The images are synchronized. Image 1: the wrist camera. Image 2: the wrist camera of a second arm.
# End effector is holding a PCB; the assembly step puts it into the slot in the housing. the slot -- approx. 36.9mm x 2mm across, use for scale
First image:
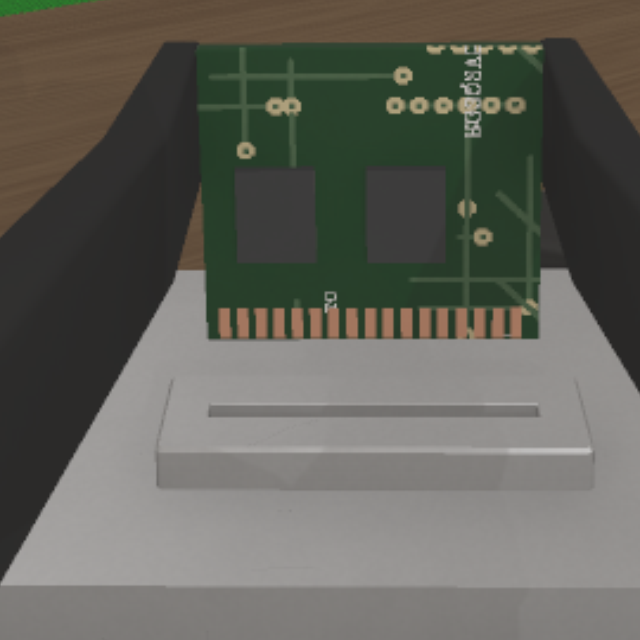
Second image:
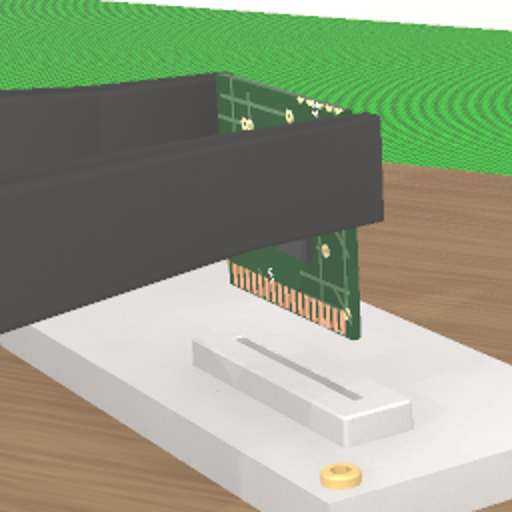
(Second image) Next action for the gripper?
It's lined up and straight, so slide it straight in.
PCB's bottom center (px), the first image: (372, 336)
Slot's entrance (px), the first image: (373, 410)
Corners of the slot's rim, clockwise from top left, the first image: (210, 404), (537, 404), (539, 416), (208, 415)
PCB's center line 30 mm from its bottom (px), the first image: (369, 81)
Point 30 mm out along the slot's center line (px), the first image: (370, 162)
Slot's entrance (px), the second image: (296, 366)
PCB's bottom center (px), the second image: (292, 310)
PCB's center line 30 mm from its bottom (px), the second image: (281, 118)
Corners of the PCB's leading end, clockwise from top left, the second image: (230, 284), (238, 282), (361, 339), (352, 341)
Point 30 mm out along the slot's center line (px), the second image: (285, 179)
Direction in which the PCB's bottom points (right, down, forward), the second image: [0.00, 0.91, 0.41]
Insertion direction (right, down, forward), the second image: [0.00, 0.91, 0.41]
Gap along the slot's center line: 9.3 mm
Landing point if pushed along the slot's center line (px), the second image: (295, 366)
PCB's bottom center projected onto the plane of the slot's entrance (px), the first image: (373, 410)
